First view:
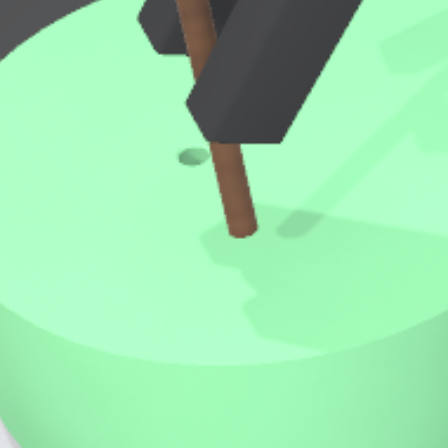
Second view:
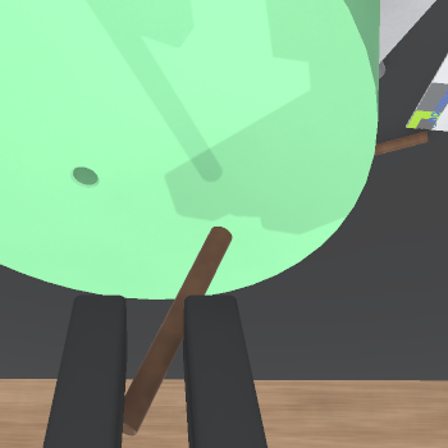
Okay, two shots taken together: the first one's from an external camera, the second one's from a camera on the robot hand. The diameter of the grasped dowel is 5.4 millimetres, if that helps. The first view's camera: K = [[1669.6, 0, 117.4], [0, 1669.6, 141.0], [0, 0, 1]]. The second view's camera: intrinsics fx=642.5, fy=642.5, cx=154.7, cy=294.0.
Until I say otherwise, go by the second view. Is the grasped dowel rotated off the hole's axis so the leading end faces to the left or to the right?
Right
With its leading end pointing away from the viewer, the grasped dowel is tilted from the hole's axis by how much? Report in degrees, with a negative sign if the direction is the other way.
-3
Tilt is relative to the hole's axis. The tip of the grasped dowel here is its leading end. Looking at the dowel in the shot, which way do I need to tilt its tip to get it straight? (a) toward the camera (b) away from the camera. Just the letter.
b
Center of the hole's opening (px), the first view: (193, 154)
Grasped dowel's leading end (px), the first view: (243, 231)
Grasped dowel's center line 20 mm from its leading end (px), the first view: (222, 134)
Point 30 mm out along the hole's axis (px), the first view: (175, 32)
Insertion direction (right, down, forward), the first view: [0.14, 0.78, 0.61]
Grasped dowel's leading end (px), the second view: (221, 233)
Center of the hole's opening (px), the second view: (84, 177)
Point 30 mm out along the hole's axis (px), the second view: (49, 279)
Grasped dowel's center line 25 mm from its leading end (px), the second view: (179, 318)
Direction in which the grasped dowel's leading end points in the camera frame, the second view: [0.42, -0.77, 0.48]
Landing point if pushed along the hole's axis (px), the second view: (226, 207)
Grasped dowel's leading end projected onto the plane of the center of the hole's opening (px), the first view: (247, 263)
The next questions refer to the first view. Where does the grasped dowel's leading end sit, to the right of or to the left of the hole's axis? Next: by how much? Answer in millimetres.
7.4 mm right
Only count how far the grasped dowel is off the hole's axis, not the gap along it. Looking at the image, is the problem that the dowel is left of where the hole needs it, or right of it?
It's right of it.
